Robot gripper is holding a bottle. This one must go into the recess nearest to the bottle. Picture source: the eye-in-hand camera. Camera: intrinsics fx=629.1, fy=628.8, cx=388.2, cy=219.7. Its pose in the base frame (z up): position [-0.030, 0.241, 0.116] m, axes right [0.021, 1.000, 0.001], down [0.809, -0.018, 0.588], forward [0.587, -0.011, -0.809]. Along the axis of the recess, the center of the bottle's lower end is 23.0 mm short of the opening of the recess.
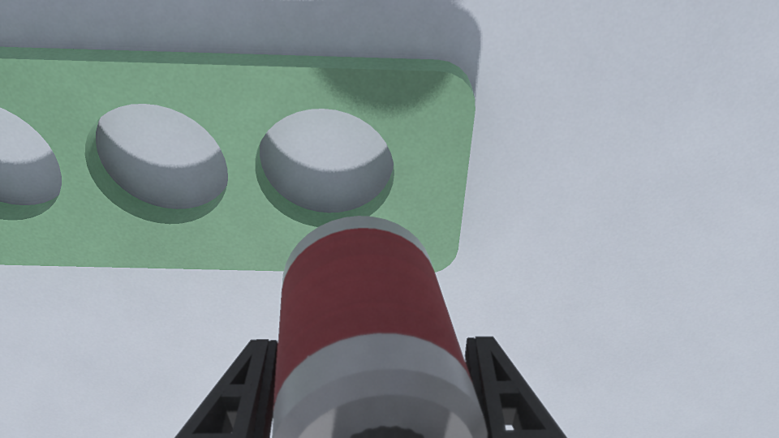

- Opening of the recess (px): (324, 172)
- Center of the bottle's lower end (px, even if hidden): (357, 277)
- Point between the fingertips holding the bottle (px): (372, 346)
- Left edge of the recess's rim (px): (255, 164)
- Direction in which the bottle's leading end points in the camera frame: [-0.11, -0.45, 0.88]
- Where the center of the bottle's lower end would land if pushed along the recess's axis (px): (362, 204)
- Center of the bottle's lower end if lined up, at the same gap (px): (314, 242)
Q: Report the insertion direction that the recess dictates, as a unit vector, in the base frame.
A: [0.00, 0.00, -1.00]
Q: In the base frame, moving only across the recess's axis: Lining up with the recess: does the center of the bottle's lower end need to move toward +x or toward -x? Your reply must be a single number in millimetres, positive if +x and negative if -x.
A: -8.2
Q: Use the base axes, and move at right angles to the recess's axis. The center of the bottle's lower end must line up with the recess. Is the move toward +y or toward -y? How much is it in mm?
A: -y, 7.2 mm
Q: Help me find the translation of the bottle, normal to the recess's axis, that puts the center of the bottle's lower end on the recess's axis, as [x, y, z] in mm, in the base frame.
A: [-8.2, -7.2, 0.0]
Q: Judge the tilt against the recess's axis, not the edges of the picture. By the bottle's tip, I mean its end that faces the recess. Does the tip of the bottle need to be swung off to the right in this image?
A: Yes.
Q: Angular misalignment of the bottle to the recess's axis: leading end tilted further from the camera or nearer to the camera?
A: Further
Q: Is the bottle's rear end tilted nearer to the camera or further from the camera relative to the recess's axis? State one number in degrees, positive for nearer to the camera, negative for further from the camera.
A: +9
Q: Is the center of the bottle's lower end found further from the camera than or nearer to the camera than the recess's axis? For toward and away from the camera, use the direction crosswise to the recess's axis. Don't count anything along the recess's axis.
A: Further
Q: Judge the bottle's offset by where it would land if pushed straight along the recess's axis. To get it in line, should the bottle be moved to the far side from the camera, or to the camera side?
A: To the camera side, 7.0 mm.
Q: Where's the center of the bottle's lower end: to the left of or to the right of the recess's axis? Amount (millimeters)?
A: Right, 8.3 mm
